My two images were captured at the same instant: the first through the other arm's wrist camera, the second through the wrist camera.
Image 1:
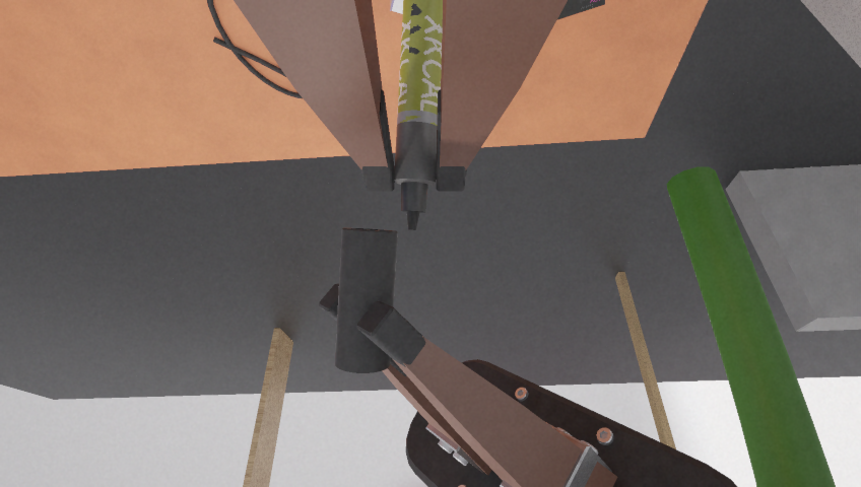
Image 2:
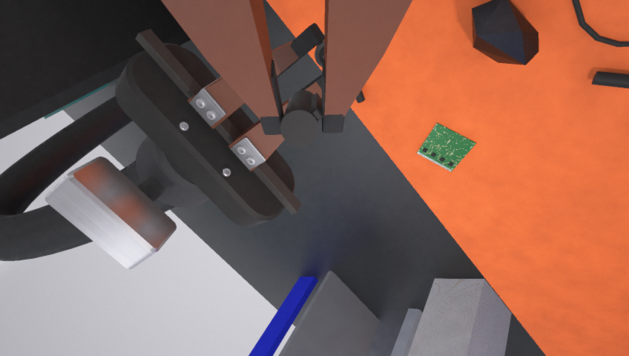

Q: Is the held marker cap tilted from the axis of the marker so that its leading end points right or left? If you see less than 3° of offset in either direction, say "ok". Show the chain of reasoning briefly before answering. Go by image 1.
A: Leading end at (370, 229)
30 mm back along its center line: (362, 360)
If it were straight, that would be at (363, 361)
The difference has a component of 1.0 px left
At about 4.43 px/mm, that's 1.0 / 4.43 = 0.2 mm
Its back end leans asin(0.2 / 30) = 0° that way
Final answer: ok

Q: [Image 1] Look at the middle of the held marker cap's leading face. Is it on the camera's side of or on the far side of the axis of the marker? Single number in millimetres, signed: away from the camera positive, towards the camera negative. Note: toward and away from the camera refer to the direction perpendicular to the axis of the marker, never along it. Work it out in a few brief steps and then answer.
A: Leading end at (370, 229), marker at (412, 230)
Gap along the axis ≈ 0.6 mm
Pushed straight on, it lands at (370, 226)
Its miss has a component of 0.9 px towards the camera
Scale that way ≈ 0.05 px/mm
Offset = 0.9 / 0.05 = 18.0 mm
Final answer: -18.0

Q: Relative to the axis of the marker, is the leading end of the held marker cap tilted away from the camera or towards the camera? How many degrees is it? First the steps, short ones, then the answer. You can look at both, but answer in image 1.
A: Leading end at (370, 229)
30 mm back along its center line: (362, 360)
If it were straight, that would be at (363, 361)
The difference has a component of 1.3 px away from the camera
At about 1.33 px/mm, that's 1.3 / 1.33 = 1.0 mm
Its back end leans asin(1.0 / 30) = 2° that way, so its leading end points towards the camera
Final answer: 2° towards

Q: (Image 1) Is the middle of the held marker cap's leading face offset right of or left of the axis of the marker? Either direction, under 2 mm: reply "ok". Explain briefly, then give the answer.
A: Leading end at (370, 229), marker at (412, 230)
Gap along the axis ≈ 0.6 mm
Pushed straight on, it lands at (370, 226)
Its miss has a component of 41.7 px left
Scale that way ≈ 4.06 px/mm
Offset = 41.7 / 4.06 = 10.3 mm
Final answer: Left
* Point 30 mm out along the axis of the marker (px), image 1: (406, 340)
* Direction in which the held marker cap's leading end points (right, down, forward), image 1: [0.06, -1.00, -0.05]
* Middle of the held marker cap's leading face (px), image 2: (303, 105)
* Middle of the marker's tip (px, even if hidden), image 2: (327, 58)
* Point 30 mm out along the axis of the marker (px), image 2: (326, 71)
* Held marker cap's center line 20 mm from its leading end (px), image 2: (301, 119)
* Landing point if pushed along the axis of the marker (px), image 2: (303, 104)

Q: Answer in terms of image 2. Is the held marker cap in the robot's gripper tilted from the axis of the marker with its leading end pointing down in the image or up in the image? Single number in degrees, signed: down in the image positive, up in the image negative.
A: 1

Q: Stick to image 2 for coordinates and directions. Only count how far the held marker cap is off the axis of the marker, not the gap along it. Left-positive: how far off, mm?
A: 9.6 mm

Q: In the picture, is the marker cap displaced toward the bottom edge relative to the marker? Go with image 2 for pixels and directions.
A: Yes

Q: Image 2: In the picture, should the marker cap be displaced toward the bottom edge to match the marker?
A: No
